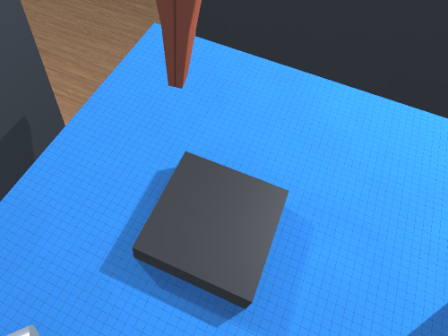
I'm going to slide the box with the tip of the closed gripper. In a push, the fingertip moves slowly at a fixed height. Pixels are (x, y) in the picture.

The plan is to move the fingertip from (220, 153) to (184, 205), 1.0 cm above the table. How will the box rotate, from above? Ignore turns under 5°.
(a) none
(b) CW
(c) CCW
c
